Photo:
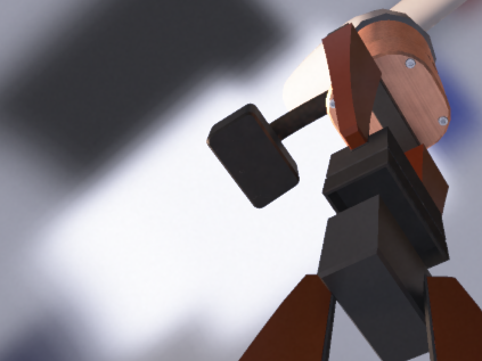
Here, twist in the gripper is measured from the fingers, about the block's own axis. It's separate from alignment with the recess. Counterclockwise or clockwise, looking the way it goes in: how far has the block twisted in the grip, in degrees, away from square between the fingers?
counterclockwise, 30 degrees
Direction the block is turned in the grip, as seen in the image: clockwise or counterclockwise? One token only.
counterclockwise
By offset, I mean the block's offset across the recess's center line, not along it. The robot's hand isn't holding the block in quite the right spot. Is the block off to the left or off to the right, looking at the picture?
It's off to the left.
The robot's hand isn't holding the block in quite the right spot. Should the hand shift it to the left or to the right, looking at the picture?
It should shift it to the right.
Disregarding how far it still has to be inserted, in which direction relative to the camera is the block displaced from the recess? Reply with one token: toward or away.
away
